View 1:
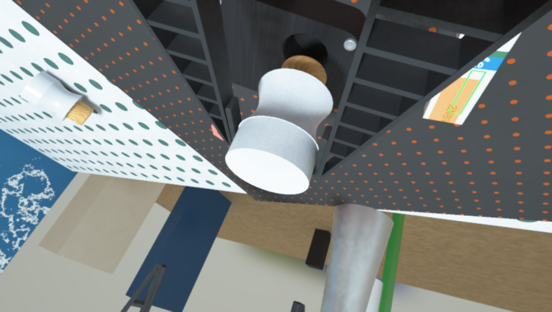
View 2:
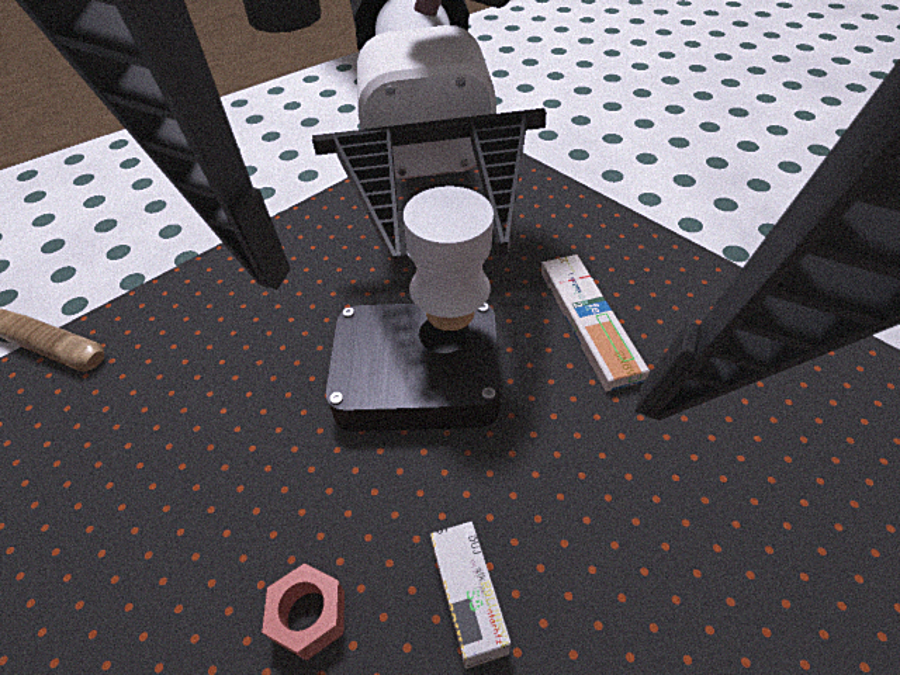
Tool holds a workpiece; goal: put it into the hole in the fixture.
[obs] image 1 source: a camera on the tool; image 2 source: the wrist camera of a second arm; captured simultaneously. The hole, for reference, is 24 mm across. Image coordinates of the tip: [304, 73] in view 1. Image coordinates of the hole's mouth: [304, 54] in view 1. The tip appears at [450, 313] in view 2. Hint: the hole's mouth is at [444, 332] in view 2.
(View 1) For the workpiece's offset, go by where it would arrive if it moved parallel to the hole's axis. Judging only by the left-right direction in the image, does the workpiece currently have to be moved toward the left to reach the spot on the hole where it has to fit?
Yes
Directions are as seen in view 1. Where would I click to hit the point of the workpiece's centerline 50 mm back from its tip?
[272, 158]
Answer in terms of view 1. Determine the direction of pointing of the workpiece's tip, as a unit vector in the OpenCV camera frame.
[0.31, -0.83, 0.47]
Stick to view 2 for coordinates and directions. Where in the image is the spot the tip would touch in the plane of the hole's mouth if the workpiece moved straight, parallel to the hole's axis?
[451, 331]
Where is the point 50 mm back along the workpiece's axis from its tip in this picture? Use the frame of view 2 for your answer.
[448, 228]
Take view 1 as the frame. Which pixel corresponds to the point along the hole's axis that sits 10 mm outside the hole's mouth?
[299, 67]
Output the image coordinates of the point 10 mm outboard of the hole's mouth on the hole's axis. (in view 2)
[443, 319]
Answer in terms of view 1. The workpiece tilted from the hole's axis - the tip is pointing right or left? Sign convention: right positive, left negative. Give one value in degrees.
-1.7
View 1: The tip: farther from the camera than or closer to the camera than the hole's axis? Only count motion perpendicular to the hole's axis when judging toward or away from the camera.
closer
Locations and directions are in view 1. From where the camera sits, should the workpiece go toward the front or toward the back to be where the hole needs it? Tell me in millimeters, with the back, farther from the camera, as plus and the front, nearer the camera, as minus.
+1 mm
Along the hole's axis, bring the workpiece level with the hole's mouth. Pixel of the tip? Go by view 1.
[311, 55]
